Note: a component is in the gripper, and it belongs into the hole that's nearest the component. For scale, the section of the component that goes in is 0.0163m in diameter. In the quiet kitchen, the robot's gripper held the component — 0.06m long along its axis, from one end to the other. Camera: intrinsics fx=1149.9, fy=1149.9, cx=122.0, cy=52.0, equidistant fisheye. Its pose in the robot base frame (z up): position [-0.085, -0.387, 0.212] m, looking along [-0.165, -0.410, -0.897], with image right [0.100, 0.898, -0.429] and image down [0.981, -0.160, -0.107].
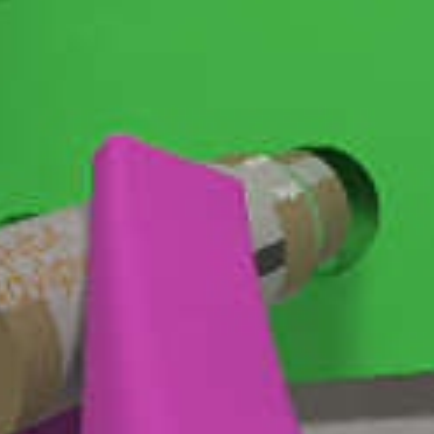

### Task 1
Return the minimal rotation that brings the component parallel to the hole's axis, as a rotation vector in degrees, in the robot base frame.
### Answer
[-20, -11, 0]

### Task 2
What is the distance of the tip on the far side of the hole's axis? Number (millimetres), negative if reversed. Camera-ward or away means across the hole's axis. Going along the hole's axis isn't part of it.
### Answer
+1

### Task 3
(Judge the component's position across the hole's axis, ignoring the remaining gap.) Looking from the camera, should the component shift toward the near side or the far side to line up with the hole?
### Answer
Near side

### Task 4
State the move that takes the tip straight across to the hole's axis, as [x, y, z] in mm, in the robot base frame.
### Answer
[0.8, 0.8, 0.0]

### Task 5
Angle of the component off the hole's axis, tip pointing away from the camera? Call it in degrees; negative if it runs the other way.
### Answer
-20

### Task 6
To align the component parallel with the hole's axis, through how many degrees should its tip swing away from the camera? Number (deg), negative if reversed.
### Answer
+20

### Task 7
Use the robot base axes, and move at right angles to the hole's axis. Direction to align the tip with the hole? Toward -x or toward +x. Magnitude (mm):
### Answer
1 mm +x

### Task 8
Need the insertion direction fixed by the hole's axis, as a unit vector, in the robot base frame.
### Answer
[0.00, 0.00, -1.00]

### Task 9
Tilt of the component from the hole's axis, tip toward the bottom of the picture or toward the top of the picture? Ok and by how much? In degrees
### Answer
12° up

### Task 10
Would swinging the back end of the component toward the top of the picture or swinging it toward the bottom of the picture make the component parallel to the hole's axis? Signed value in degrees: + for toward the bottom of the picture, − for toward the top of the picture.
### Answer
-12
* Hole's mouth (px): (314, 211)
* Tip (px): (301, 207)
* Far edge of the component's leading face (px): (256, 206)
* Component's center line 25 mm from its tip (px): (182, 257)
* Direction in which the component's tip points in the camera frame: [0.68, -0.14, 0.72]
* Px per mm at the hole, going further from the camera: 6.9
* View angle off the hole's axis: 16°
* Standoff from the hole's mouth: 4 mm
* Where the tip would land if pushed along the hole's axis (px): (308, 206)
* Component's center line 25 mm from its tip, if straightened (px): (239, 211)
